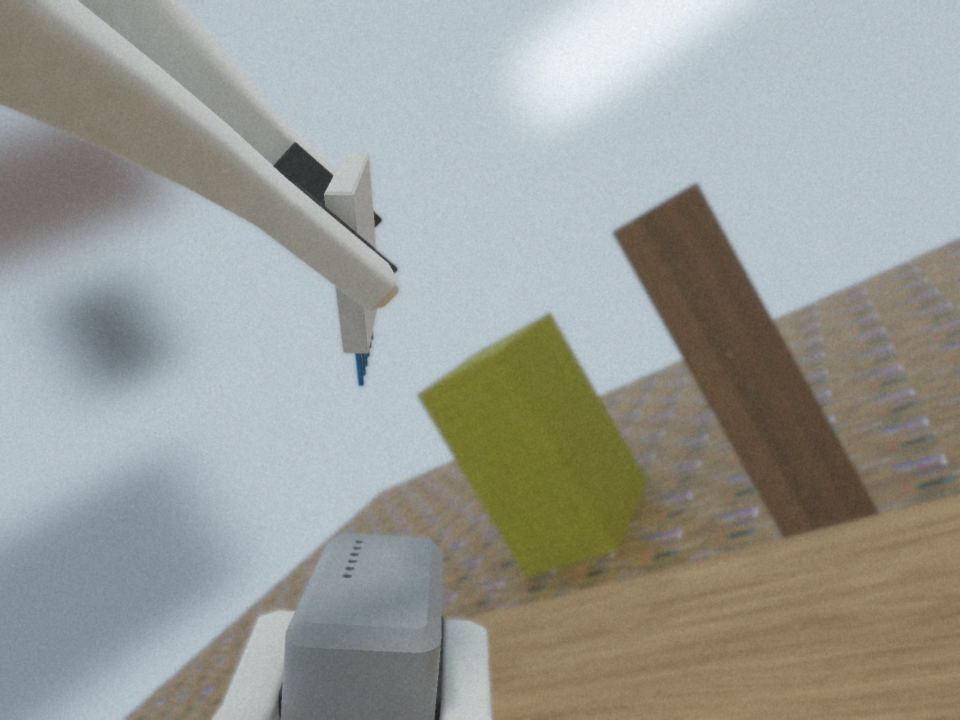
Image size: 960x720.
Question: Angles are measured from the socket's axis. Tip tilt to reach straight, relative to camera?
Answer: 27° toward the camera.
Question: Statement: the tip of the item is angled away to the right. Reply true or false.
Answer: true
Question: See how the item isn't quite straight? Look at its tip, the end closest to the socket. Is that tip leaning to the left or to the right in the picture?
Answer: Right
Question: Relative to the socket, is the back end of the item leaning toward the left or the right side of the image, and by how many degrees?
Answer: Toward the left side, 7 degrees
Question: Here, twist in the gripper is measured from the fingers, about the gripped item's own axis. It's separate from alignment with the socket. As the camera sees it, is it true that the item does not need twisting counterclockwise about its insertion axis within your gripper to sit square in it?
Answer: No
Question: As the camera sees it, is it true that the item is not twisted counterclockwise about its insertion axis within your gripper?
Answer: Yes
